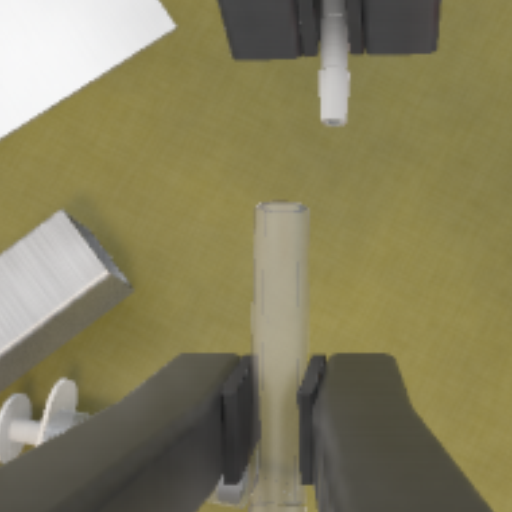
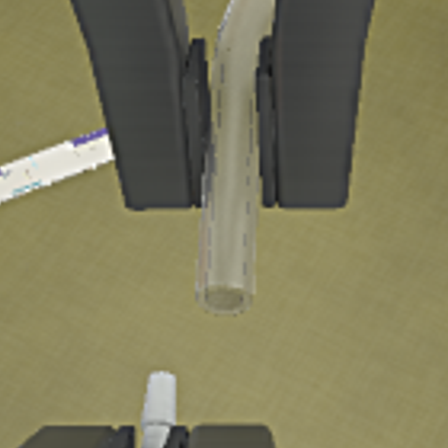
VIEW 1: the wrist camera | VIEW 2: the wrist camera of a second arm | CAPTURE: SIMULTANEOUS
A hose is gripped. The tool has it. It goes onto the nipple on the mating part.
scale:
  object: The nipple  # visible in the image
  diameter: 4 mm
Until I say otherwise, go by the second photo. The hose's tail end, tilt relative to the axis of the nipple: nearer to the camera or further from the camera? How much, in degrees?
0 degrees
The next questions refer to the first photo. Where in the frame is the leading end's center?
(282, 207)
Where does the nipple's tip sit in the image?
(333, 122)
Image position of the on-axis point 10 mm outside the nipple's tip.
(333, 199)
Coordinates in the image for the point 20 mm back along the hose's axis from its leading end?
(279, 365)
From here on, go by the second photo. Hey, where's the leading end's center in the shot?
(224, 300)
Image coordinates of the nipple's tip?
(162, 379)
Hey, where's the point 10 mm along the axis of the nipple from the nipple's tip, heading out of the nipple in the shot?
(169, 306)
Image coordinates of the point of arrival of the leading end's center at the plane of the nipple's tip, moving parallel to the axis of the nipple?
(219, 380)
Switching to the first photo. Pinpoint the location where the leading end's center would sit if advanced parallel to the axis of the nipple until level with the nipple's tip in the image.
(283, 123)
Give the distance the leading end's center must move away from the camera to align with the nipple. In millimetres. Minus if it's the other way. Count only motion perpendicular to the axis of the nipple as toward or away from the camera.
-1
